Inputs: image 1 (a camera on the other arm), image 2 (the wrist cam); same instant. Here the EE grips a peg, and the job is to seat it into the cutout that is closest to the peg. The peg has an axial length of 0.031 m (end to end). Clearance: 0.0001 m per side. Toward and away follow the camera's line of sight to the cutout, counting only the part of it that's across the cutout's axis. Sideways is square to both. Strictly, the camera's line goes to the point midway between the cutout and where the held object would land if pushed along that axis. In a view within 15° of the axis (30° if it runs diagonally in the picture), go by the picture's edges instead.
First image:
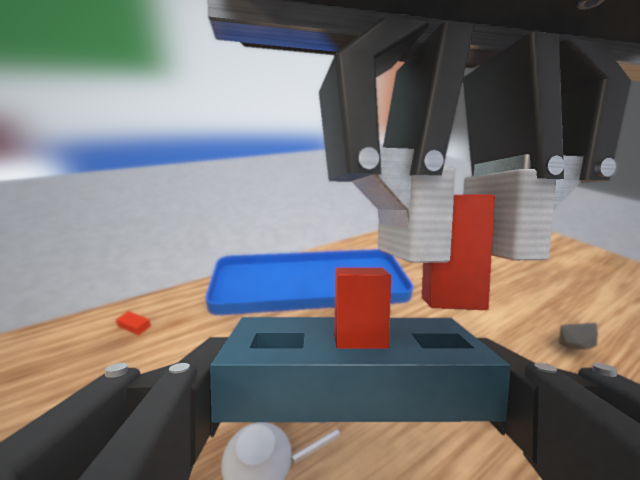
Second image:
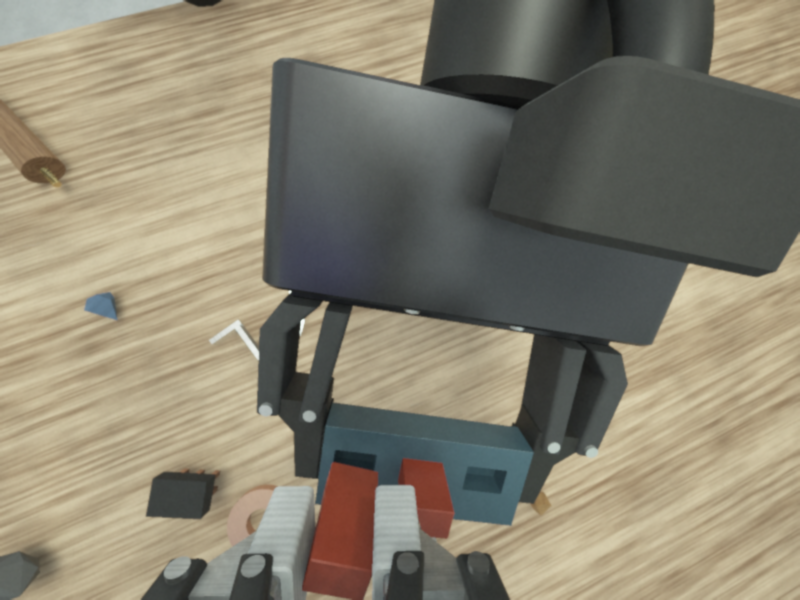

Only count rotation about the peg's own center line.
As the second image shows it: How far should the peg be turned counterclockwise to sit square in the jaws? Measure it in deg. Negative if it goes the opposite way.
15
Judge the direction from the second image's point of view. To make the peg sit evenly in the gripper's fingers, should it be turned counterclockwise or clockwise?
counterclockwise
